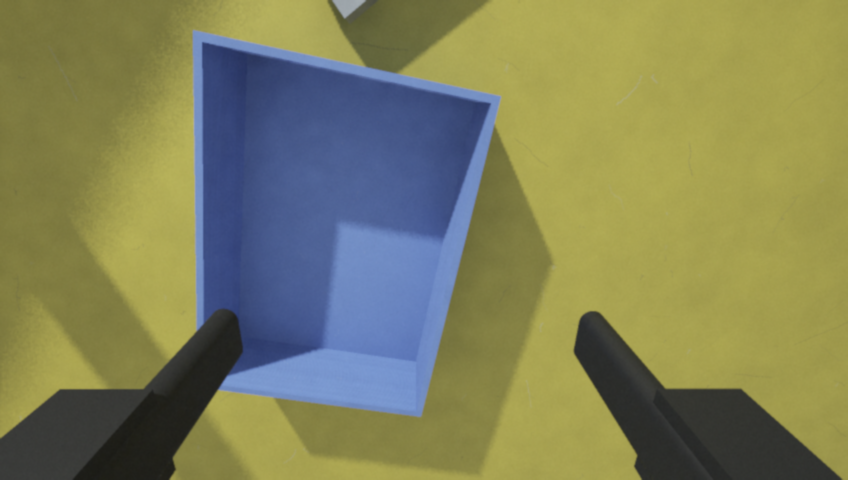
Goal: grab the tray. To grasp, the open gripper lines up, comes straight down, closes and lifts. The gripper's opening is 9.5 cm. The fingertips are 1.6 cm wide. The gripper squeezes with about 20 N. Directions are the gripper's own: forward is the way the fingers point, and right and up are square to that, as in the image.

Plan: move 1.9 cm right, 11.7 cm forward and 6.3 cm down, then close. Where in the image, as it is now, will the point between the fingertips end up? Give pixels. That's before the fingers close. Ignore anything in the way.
(441, 310)

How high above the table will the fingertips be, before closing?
4.2 cm

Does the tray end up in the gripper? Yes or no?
No

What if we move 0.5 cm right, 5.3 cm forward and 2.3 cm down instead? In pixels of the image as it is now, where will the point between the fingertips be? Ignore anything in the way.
(422, 306)

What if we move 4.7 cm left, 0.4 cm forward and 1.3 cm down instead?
(256, 360)

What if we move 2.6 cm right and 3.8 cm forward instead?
(480, 274)

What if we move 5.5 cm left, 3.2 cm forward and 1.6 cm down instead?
(263, 319)
